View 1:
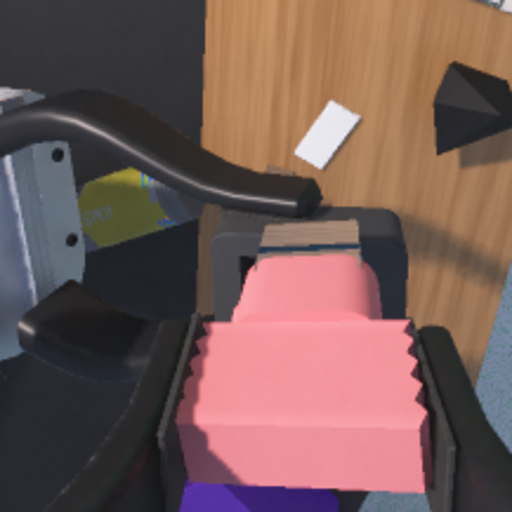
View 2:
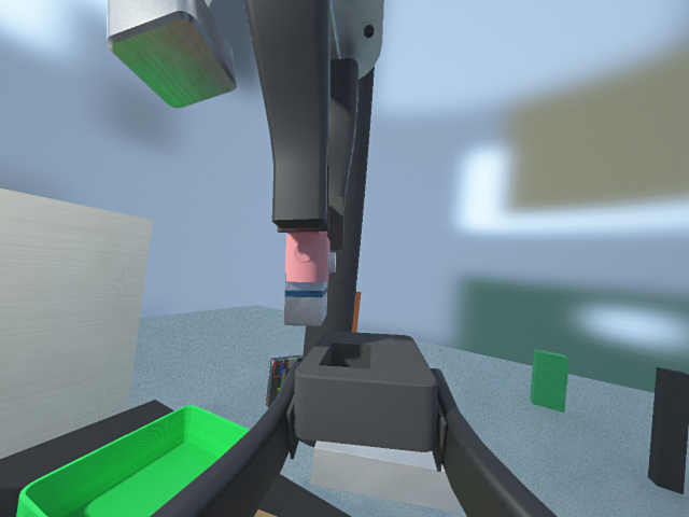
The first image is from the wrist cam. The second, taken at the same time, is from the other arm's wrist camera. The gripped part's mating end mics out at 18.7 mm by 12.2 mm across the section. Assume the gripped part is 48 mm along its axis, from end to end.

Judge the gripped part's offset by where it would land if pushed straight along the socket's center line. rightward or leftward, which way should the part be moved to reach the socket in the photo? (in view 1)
leftward

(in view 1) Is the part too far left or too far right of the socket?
right

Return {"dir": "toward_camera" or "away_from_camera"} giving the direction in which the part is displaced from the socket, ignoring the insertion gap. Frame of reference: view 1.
{"dir": "toward_camera"}

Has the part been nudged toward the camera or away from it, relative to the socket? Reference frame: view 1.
Toward it

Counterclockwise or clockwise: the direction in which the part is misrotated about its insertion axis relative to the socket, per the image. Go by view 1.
counterclockwise

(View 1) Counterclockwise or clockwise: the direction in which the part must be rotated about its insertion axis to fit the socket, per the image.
clockwise

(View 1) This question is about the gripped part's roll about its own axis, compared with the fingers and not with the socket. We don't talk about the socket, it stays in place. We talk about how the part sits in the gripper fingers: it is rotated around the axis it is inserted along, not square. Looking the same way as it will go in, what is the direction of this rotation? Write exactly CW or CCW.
CCW

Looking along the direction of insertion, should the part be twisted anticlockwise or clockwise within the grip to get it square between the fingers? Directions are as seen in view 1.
clockwise
